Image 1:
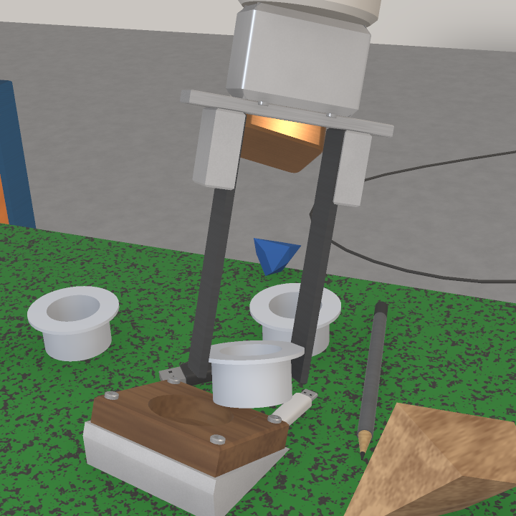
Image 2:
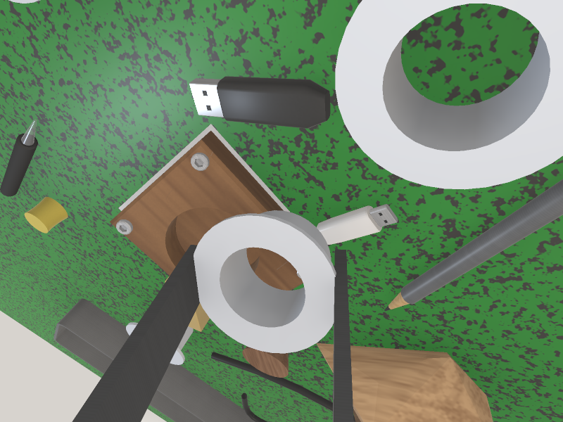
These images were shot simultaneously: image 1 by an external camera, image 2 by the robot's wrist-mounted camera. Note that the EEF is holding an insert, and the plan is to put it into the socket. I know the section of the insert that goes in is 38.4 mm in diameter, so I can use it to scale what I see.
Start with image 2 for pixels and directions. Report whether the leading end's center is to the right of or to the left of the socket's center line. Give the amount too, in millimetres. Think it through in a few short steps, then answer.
Leading end at (282, 256), socket at (212, 250)
Gap along the axis ≈ 6.6 mm
Pushed straight in, it lands at (284, 247)
Its miss has a component of 66.9 px right
Scale that way ≈ 2.42 px/mm
Offset = 66.9 / 2.42 = 27.6 mm
So: 27.6 mm right

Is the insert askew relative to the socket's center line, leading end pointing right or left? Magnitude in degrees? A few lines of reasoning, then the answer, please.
Leading end at (282, 256)
20 mm back along its center line: (264, 283)
If it were straight, that would be at (275, 290)
The difference has a component of 12.6 px left
At about 2.92 px/mm, that's 12.6 / 2.92 = 4.3 mm
Its rear end leans asin(4.3 / 20) = 12° that way, so its leading end points right
So: 12° right

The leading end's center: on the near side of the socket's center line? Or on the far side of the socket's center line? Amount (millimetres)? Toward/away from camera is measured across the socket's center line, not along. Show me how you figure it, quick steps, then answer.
Image 2: leading end at (282, 256), socket at (212, 250)
Image 1: leading end at (252, 398), socket at (191, 409)
Let g be the gap along the axis, d the offset away from image 2's camera, and s the offset to the right in image 2
s ≈ 27.7 mm
In image 2 it looks -9.5 mm out along the axis: 0.63 g + 0.77 d - 0.11 s = -9.5
In image 1 it looks 10.2 mm out along the axis: 0.95 g - 0.32 d - 0.02 s = 10.2
Solving: g = 6.7 mm, d = -13.8 mm
So: 13.8 mm to the near side

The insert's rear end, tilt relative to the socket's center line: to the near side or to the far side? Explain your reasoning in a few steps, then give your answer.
If it were straight, the insert would be seen about 36° from end-on
It's seen about 32° from end-on
Its rear end leans 36 - 32 = 4° to the near side, so its leading end points to the far side
So: near side
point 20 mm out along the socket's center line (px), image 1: (198, 369)
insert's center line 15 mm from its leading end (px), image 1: (251, 367)
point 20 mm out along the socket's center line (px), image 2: (196, 280)
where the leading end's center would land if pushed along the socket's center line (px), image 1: (250, 411)

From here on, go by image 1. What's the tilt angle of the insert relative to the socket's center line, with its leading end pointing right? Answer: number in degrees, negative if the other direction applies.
12
